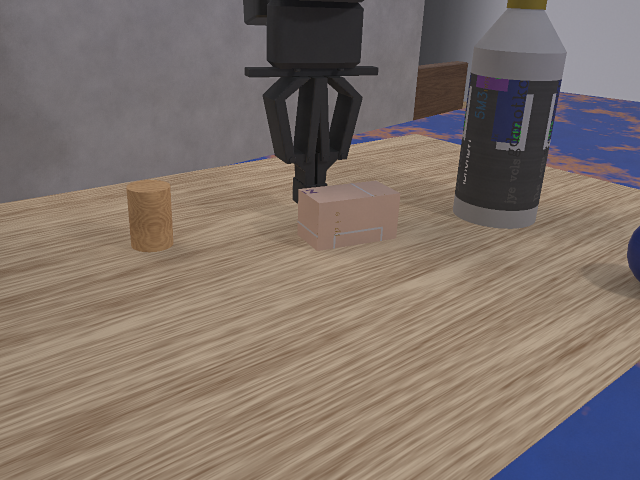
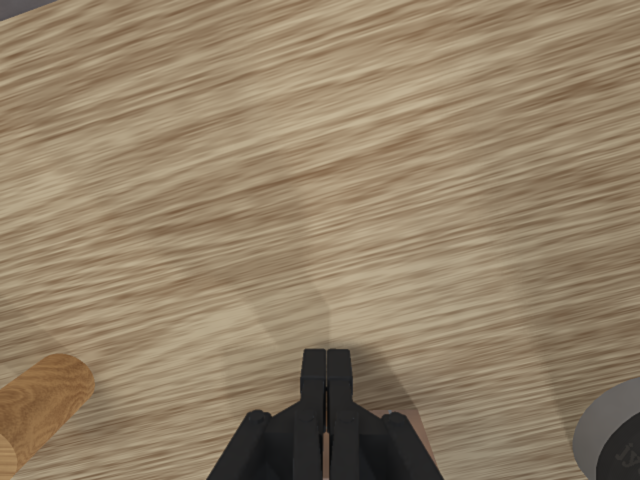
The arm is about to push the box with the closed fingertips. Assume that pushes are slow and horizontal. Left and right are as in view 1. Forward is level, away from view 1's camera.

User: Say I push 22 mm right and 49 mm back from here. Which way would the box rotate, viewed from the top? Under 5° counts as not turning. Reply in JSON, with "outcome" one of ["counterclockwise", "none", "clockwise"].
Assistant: {"outcome": "counterclockwise"}
